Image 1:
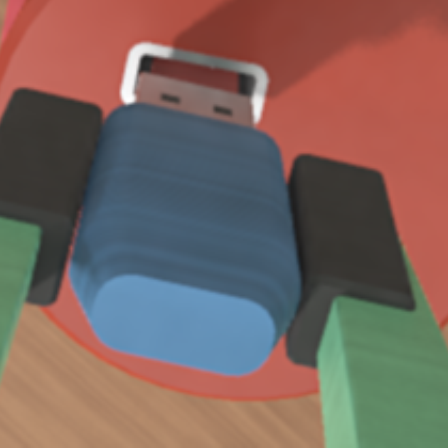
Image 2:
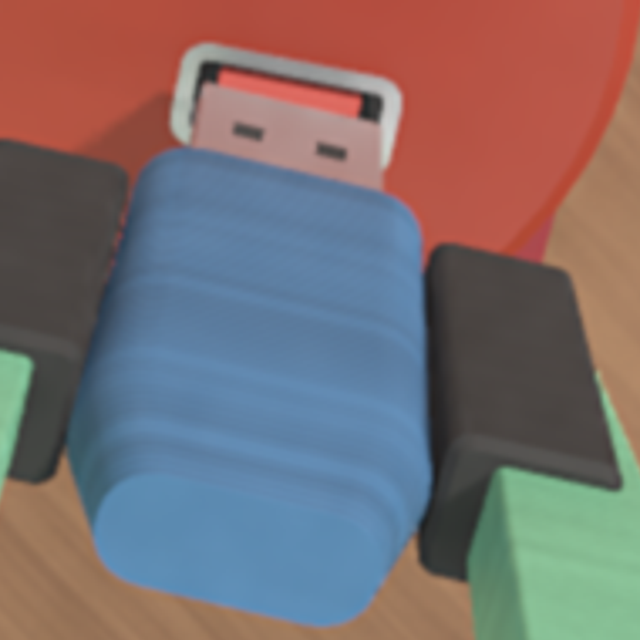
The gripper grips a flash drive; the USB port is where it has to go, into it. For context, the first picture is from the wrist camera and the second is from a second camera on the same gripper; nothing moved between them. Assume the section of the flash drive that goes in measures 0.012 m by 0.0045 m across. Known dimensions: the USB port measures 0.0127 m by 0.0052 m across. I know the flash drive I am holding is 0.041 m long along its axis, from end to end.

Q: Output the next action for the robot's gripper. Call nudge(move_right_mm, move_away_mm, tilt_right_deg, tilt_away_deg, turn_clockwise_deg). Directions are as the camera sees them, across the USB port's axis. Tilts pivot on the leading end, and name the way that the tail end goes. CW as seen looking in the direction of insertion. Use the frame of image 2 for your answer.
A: nudge(-0.1, 0.3, 1, -2, -2)

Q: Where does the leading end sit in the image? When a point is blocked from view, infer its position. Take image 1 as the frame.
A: x=191, y=104

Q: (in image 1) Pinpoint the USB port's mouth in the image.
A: x=194, y=86

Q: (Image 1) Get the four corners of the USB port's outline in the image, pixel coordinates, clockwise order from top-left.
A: x=140, y=52, x=258, y=75, x=247, y=120, x=131, y=97

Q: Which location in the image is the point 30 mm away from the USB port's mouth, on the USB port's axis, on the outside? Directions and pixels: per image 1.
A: x=183, y=230

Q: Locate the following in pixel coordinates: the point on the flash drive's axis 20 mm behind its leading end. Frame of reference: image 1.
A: x=188, y=190

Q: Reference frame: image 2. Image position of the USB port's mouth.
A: x=285, y=111

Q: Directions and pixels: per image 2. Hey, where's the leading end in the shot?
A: x=286, y=132

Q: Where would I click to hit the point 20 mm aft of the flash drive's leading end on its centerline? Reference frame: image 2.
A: x=267, y=296

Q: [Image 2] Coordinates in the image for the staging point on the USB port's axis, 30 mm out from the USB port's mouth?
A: x=265, y=347

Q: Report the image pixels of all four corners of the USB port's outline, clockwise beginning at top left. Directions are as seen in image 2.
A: x=200, y=57, x=386, y=95, x=370, y=165, x=185, y=128

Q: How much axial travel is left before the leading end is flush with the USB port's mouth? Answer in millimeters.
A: 4.0 mm

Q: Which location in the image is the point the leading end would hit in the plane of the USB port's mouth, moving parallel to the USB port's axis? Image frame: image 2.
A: x=288, y=107

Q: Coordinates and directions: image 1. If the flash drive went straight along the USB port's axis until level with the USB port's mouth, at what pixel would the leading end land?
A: x=193, y=89

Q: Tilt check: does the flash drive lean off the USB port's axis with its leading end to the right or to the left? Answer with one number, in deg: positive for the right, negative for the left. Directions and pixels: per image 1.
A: -1
